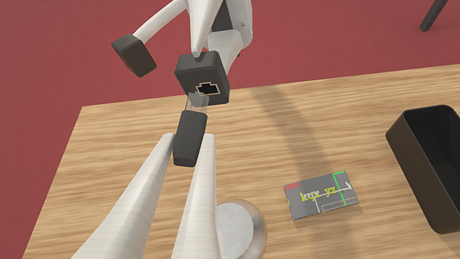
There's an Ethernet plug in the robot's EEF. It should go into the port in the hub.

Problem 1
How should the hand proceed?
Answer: Roll the Ethernet plug 26° counterclockwise, as seen from its rear end. Shift the Ethernet plug 4.7 mm right and 7.5 mm away from the camera. Then push it straight in.
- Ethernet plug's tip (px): [198, 97]
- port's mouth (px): [208, 90]
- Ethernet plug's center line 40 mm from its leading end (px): [185, 158]
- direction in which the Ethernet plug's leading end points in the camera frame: [-0.02, -0.80, 0.60]
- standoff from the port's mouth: 15.5 mm
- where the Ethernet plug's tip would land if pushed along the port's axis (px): [202, 80]
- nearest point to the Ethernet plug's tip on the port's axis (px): [205, 107]
